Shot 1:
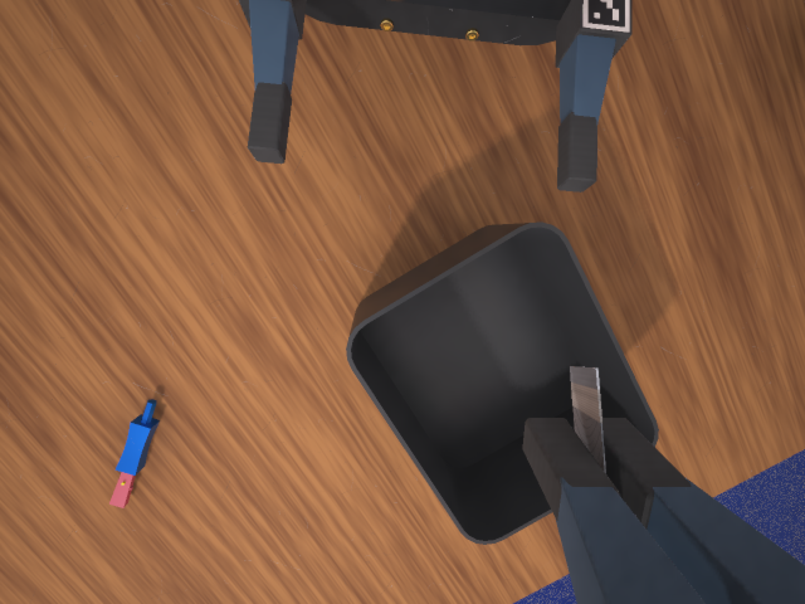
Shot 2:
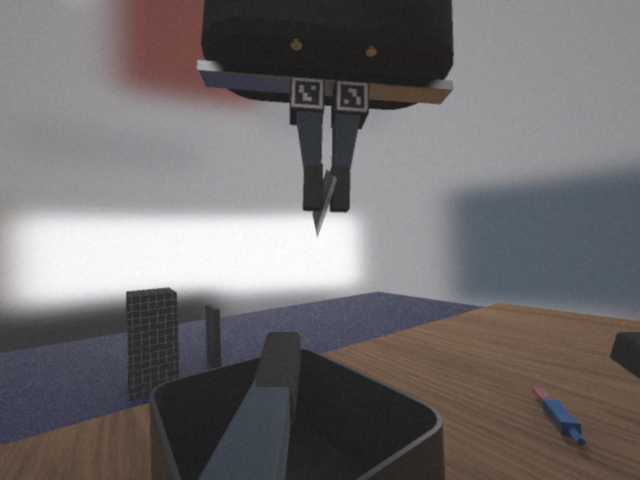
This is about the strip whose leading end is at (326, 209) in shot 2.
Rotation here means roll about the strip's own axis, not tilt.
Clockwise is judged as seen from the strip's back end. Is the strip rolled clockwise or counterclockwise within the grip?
Counterclockwise
